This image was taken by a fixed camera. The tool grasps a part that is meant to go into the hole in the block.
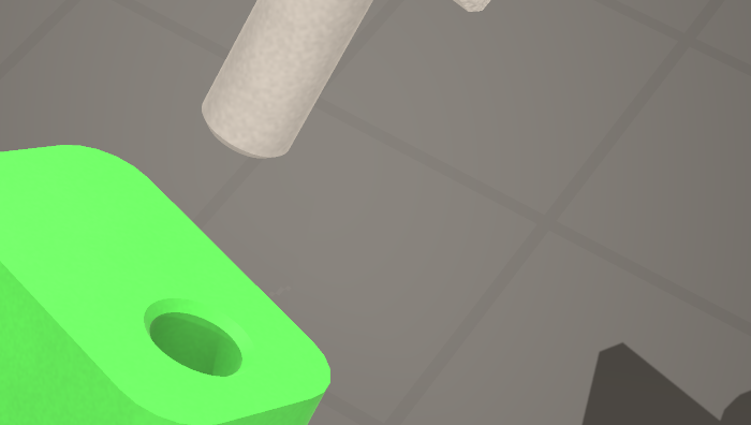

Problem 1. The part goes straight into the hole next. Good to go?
Not yet. Swing the part's back end 3° left, pivoting on its tip. Shift the part 6.5 mm right and 9.7 mm to the far side. Then slide it straight in.
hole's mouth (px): (200, 336)
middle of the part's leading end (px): (242, 133)
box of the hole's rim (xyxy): [153, 304, 246, 369]
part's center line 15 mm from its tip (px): (296, 34)
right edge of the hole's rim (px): (245, 358)
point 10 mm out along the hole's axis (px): (229, 278)
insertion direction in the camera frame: [-0.43, 0.78, 0.46]
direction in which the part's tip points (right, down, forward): [-0.47, 0.74, 0.48]
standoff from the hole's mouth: 34.8 mm
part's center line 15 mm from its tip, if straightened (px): (291, 30)
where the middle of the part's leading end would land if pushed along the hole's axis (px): (137, 352)
